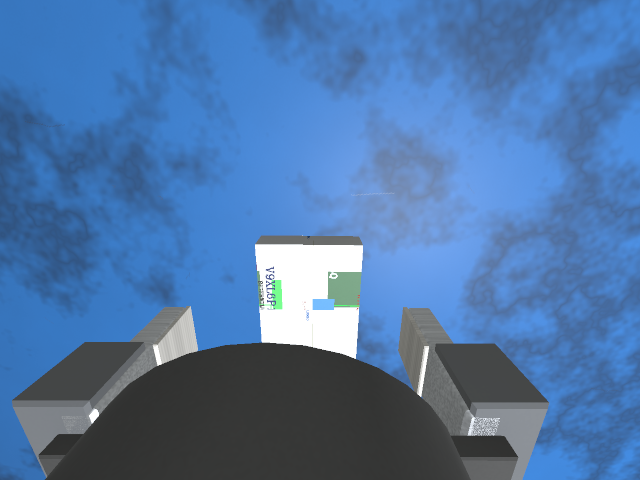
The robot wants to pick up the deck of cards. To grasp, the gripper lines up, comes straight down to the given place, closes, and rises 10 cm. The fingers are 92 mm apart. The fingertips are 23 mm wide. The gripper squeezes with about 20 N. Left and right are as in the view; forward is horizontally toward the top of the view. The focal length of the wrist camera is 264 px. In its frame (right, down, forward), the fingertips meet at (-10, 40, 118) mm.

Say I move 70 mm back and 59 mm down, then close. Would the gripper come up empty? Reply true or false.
false

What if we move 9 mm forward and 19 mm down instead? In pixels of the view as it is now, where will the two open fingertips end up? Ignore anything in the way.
(209, 289) and (390, 290)

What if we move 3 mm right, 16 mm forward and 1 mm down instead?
(196, 296) and (409, 297)

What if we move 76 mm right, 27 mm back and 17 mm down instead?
(356, 350) and (526, 351)
